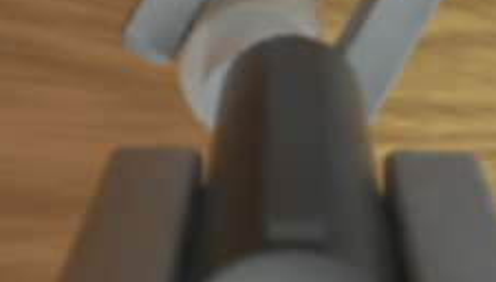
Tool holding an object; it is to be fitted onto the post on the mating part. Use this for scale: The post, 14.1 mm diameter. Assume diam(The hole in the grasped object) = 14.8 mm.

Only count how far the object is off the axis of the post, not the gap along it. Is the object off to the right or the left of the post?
It's off to the right.
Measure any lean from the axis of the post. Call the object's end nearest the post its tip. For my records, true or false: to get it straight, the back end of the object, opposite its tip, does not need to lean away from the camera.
True
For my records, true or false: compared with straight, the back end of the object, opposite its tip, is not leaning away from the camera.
False
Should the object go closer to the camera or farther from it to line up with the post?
Farther
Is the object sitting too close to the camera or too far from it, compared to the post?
Too close
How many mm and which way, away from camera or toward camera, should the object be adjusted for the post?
4.6 mm away from the camera.
